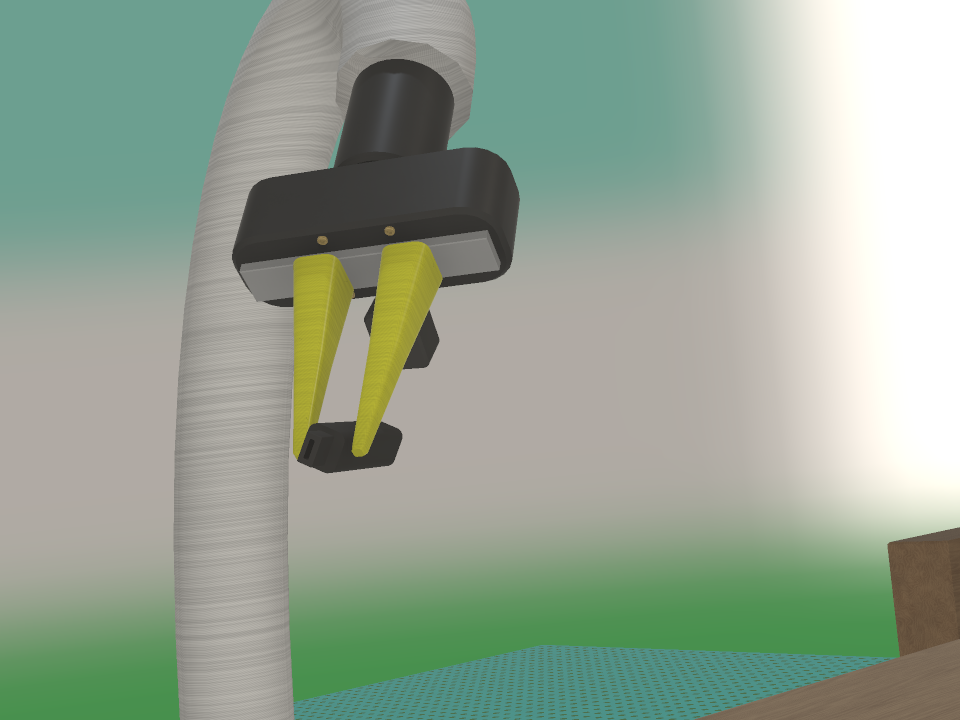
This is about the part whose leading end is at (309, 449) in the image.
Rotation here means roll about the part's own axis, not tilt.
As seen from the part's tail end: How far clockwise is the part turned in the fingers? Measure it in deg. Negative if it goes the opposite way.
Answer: -27

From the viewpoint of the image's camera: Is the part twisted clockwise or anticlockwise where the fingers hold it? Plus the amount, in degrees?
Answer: Clockwise, 27°

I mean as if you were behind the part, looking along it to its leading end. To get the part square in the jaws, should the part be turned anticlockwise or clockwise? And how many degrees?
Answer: Clockwise, 27°

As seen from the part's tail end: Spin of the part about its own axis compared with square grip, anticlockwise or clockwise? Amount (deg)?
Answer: Anticlockwise, 27°
